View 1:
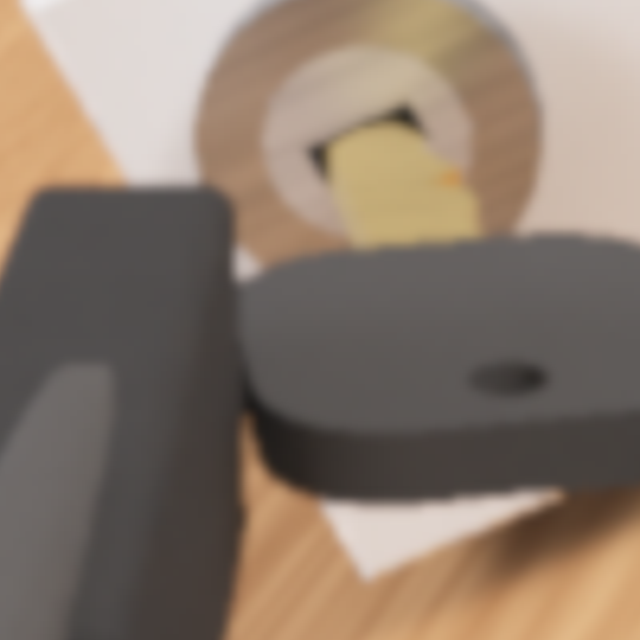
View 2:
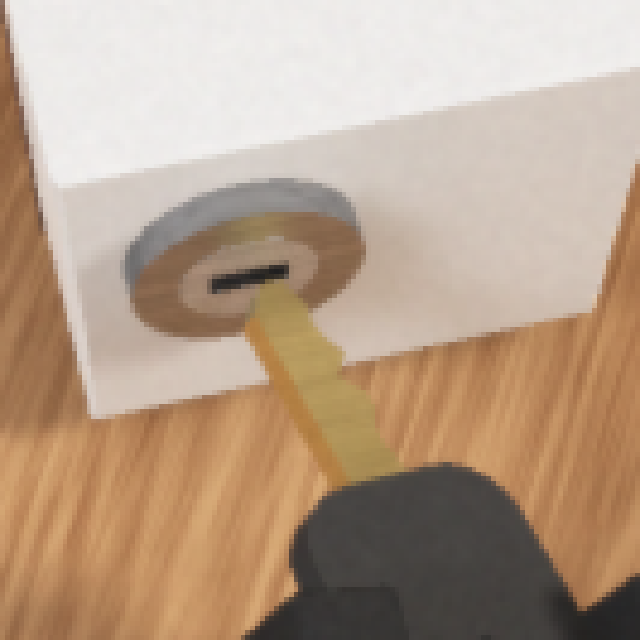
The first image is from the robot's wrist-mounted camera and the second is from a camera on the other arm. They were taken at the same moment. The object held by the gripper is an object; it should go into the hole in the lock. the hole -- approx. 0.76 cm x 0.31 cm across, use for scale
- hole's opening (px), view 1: [367, 144]
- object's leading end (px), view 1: [381, 146]
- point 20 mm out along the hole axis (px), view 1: [342, 288]
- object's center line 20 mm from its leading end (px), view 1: [434, 258]
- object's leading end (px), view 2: [265, 290]
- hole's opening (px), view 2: [248, 277]
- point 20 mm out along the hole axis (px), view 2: [301, 469]
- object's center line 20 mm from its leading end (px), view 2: [366, 467]
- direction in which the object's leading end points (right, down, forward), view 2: [-0.46, -0.83, 0.31]
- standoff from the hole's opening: 1.7 mm
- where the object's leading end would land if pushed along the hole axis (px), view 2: [260, 274]
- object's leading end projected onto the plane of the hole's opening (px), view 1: [382, 135]

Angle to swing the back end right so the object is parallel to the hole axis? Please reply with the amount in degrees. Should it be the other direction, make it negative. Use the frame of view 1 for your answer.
-11

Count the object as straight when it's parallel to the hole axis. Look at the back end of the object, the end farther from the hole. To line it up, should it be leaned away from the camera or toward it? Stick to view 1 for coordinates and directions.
Away

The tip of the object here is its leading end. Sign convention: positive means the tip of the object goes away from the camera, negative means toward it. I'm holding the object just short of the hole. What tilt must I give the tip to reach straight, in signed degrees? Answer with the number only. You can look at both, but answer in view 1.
-7

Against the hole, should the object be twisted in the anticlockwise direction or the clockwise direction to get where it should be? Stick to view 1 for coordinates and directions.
anticlockwise

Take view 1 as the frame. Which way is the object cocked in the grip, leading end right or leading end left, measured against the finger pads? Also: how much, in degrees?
12° left

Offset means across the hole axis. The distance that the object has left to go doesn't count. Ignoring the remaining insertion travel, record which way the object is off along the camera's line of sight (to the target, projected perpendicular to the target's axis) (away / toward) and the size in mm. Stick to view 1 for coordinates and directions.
Toward, 0.7 mm

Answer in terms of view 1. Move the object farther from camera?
Yes

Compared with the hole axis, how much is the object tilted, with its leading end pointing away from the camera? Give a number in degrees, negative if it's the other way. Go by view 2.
-2

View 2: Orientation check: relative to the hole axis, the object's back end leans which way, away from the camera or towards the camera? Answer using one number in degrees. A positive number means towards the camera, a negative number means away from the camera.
-2
